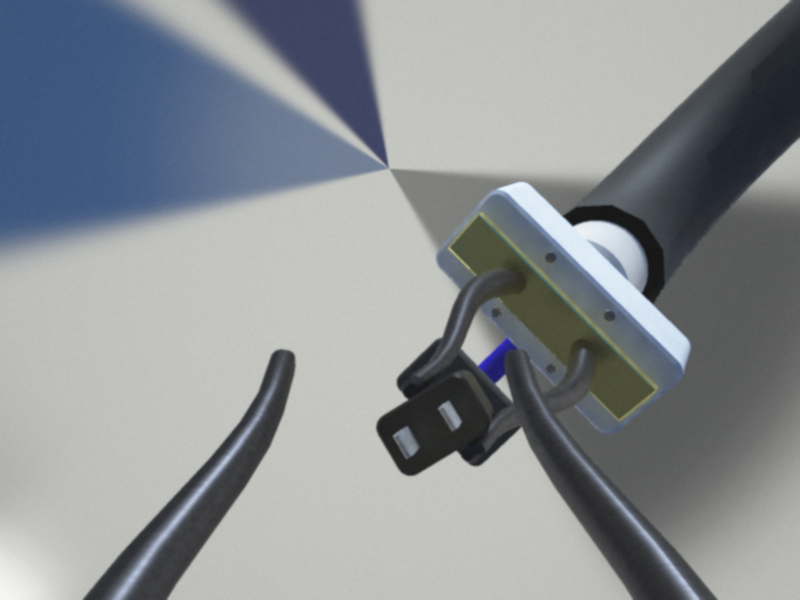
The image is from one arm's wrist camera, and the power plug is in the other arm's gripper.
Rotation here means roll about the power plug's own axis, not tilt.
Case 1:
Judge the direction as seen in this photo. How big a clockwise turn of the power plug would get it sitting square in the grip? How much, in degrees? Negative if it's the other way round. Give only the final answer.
-12
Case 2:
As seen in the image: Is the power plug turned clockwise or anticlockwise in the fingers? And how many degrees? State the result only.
Clockwise, 12 degrees
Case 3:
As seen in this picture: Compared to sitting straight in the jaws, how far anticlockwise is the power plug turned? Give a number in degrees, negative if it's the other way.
-12
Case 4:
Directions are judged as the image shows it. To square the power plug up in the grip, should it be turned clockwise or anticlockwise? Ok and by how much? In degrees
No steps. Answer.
Anticlockwise, 12 degrees
